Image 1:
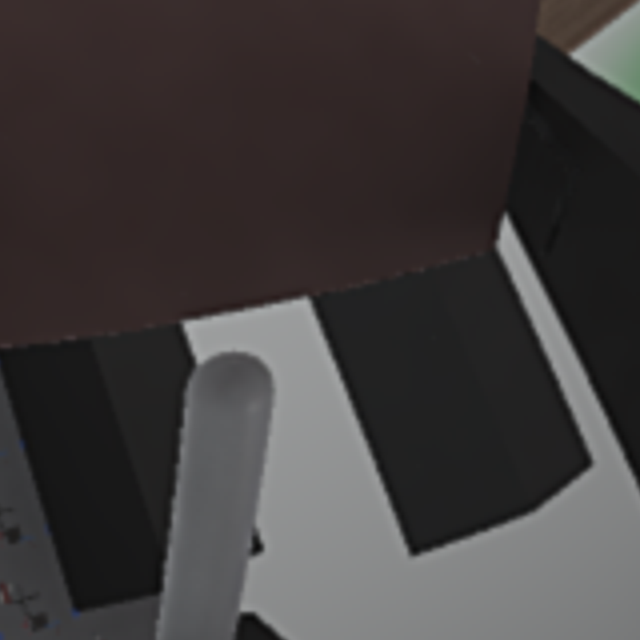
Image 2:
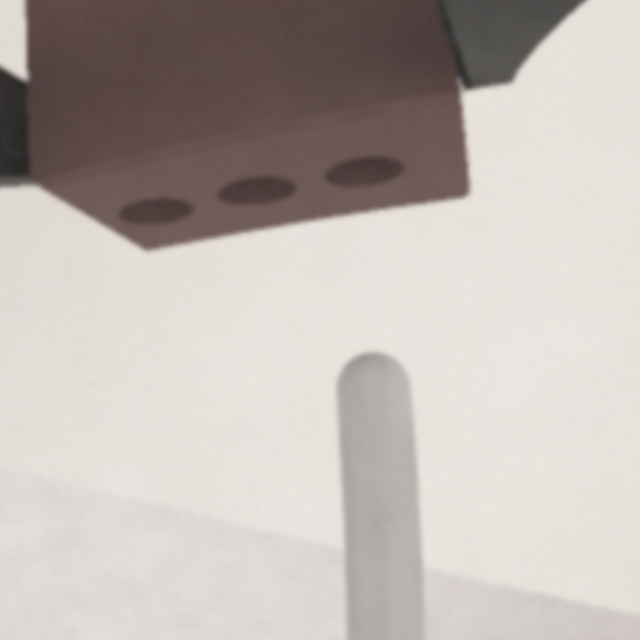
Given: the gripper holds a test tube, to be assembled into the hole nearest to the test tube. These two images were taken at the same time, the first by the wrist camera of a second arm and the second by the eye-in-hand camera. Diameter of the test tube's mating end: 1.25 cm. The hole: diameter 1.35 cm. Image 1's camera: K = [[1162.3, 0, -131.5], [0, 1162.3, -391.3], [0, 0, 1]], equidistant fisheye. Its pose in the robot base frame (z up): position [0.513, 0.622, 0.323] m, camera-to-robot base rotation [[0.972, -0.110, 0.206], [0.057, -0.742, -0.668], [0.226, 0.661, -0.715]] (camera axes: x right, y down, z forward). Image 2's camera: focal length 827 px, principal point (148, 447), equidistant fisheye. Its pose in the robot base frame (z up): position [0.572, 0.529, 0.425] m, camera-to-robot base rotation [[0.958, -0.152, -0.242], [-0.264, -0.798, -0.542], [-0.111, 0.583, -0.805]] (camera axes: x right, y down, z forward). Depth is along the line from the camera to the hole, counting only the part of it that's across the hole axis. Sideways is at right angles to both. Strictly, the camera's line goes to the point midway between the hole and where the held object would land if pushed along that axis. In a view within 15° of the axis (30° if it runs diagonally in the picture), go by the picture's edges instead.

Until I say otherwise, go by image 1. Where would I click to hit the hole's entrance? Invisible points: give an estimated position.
(290, 196)
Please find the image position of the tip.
(234, 358)
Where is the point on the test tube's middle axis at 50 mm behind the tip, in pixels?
(202, 596)
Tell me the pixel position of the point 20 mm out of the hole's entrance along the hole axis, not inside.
(273, 317)
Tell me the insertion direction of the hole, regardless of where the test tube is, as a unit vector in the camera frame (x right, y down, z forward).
[-0.04, -1.00, -0.06]
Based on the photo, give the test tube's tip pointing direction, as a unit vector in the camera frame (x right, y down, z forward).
[-0.03, -1.00, 0.04]
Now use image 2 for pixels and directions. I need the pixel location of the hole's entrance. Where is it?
(364, 172)
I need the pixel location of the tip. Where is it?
(370, 353)
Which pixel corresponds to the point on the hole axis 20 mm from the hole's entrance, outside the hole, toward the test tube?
(381, 289)
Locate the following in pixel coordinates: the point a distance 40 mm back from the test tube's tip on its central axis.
(385, 604)
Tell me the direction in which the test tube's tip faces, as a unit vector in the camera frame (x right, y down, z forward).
[-0.02, -0.99, 0.15]
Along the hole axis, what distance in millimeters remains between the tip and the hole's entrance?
29 mm
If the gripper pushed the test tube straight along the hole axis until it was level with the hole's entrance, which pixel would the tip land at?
(348, 182)
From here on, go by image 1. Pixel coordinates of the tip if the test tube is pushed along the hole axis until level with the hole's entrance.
(256, 188)
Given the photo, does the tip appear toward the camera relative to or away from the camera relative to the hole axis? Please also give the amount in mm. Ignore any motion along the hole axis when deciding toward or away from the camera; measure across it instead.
Away, 2 mm
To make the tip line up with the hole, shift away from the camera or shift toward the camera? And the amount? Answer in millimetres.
Toward, 2 mm
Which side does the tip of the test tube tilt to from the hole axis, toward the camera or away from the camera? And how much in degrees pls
Away, 6 degrees
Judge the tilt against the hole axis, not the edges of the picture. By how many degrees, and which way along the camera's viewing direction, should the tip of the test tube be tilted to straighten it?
6° toward the camera
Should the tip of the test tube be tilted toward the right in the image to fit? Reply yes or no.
yes
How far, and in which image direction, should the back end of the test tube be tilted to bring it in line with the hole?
2° to the left
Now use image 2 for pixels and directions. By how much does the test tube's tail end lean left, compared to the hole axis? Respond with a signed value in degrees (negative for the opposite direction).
1
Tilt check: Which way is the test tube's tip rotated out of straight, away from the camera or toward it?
The tip is rotated 6° away from the camera.
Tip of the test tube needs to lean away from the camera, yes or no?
No
